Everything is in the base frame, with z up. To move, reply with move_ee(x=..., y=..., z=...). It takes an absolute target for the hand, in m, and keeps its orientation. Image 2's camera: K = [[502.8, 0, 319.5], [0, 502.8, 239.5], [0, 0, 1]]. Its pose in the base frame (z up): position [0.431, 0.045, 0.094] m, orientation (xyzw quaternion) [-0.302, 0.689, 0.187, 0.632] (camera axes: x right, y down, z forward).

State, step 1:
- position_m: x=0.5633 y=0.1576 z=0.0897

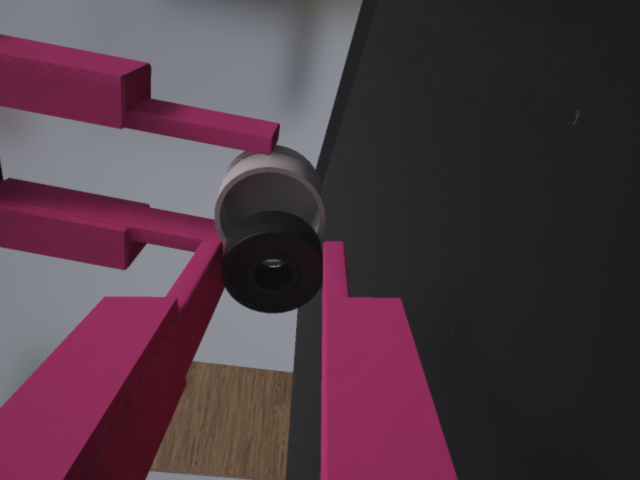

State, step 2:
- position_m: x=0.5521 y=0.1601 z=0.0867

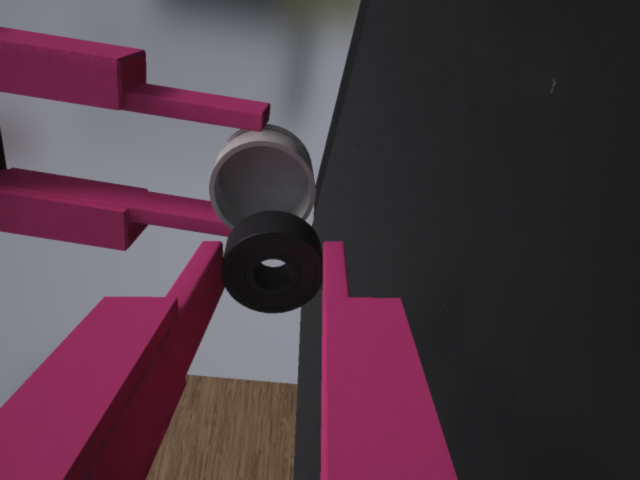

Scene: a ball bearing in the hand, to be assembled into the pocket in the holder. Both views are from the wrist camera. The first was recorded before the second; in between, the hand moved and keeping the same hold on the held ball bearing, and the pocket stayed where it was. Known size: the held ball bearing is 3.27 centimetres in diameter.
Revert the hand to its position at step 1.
move_ee(x=0.5633, y=0.1576, z=0.0897)
